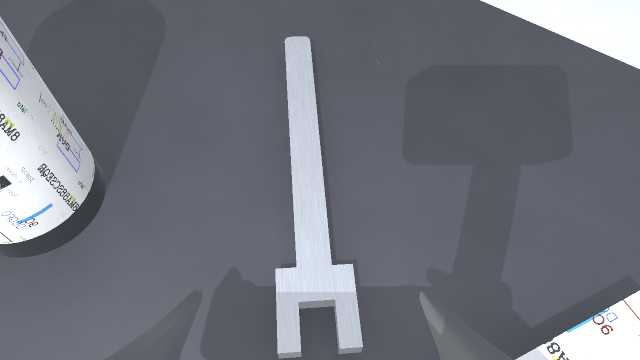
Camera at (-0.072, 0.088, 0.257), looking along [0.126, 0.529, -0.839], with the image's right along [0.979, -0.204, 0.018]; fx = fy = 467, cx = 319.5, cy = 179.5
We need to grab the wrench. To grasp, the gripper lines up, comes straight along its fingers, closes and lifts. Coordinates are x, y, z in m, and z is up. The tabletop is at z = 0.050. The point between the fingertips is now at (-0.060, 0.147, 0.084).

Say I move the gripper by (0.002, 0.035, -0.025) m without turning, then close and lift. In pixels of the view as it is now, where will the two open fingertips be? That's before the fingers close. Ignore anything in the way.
(212, 239) and (390, 240)

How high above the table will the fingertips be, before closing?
0.009 m

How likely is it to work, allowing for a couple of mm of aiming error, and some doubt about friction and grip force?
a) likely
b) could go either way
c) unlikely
b

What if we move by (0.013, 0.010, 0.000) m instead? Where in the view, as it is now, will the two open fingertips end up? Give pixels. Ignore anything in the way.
(233, 263) and (442, 264)

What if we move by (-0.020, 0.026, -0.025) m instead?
(163, 267) and (348, 268)
